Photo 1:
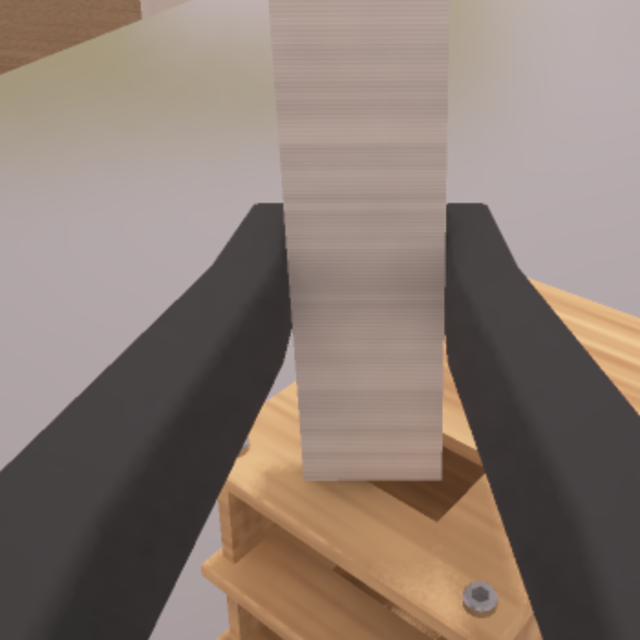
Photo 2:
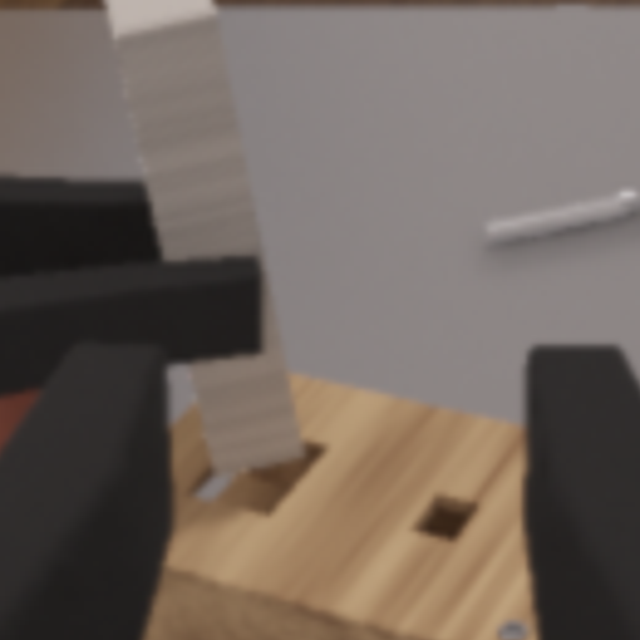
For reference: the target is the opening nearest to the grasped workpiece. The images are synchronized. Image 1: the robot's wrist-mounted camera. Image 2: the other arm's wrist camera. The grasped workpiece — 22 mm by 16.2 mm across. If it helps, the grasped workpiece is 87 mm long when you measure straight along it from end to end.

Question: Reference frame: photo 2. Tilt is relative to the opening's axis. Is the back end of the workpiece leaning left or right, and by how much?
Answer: Left, 6°
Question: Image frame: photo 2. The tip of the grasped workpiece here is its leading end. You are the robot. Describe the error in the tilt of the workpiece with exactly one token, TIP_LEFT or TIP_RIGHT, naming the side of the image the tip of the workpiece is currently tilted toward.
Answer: TIP_RIGHT
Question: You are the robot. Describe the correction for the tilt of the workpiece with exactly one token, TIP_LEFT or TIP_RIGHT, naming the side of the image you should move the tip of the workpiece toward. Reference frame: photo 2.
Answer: TIP_LEFT
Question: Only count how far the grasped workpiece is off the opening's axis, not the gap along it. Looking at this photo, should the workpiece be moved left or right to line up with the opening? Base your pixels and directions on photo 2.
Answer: It should be moved right.
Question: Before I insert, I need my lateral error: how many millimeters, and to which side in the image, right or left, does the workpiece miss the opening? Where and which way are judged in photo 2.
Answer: 1 mm, left
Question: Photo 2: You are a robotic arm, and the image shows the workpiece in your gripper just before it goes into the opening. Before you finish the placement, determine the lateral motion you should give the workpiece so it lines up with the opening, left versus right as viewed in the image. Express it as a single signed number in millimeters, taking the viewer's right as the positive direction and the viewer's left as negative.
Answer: +1 mm
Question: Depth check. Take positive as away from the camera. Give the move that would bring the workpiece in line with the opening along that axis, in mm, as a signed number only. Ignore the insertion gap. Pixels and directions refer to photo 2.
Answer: -6
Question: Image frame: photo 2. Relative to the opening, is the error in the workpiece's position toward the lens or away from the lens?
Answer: Away from the lens
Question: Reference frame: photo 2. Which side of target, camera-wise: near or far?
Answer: Far.
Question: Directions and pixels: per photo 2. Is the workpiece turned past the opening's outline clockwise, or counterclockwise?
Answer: counterclockwise
